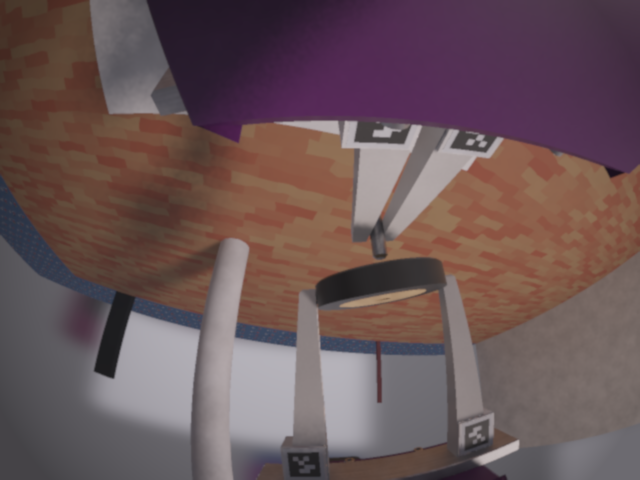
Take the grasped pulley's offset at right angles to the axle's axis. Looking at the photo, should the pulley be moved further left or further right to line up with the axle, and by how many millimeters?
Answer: Further right, 1.7 mm
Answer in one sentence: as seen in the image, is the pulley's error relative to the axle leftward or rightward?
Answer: Its error is leftward.
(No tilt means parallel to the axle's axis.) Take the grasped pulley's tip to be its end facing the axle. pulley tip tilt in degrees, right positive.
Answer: -3
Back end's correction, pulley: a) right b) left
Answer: b
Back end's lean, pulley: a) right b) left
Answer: a
